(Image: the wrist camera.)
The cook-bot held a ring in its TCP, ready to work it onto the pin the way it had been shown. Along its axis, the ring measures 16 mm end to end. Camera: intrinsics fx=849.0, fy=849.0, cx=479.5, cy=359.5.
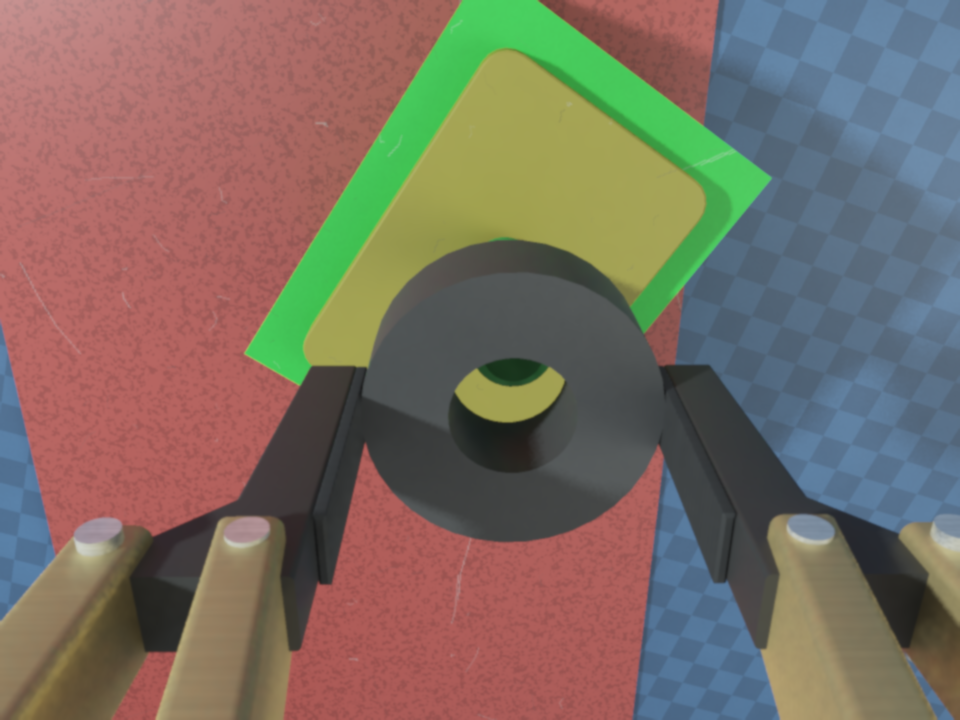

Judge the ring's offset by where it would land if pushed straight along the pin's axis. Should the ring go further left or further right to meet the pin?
right

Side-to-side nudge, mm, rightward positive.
1.1 mm
